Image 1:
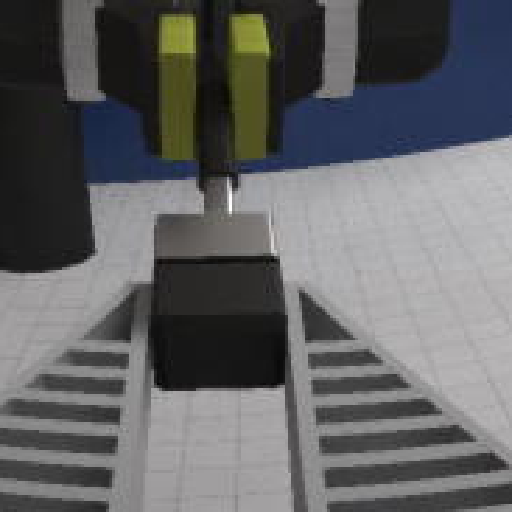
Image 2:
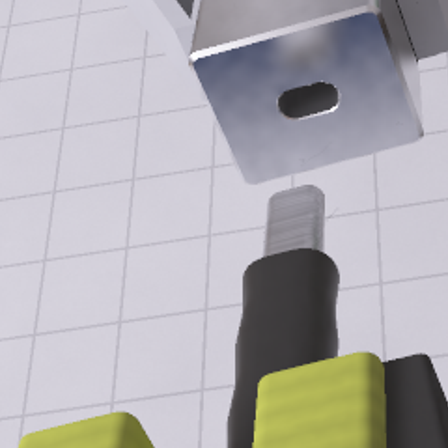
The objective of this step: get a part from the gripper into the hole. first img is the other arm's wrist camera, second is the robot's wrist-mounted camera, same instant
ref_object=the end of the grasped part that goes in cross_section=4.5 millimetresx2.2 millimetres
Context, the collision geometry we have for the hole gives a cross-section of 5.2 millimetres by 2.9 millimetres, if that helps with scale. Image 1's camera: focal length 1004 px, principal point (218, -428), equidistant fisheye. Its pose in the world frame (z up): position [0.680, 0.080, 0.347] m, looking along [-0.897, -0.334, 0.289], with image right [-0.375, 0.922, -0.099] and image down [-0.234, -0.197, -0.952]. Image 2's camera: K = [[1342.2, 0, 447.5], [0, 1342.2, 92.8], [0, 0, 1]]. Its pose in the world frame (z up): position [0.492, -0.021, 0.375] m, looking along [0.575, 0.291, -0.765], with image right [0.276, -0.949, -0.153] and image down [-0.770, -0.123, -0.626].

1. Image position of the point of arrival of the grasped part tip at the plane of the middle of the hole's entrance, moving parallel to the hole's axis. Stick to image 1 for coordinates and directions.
(222, 257)
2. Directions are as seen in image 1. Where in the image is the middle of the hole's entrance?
(214, 249)
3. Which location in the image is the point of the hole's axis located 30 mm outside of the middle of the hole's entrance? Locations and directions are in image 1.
(208, 142)
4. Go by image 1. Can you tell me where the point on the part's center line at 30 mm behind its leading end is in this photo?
(214, 119)
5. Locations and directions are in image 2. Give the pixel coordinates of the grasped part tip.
(296, 198)
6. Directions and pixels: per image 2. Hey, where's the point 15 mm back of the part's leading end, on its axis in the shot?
(287, 334)
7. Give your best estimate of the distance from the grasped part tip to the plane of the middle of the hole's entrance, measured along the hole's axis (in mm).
10 mm
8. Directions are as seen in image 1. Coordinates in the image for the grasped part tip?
(220, 216)
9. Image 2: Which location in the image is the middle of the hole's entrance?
(308, 101)
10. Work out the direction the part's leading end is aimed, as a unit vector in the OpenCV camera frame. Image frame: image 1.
[0.03, 0.00, -1.00]
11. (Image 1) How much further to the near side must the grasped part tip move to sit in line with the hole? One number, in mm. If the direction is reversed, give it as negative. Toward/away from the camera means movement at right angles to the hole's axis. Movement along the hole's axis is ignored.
2
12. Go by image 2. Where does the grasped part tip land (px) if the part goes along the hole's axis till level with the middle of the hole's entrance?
(301, 121)
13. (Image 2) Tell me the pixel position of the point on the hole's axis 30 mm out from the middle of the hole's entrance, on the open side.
(294, 360)
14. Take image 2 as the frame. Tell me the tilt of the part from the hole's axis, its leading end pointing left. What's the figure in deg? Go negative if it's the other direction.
0
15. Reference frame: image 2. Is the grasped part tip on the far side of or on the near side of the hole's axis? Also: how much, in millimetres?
Far side, 2 mm
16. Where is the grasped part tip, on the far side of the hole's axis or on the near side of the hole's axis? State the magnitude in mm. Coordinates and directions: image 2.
Far side, 2 mm
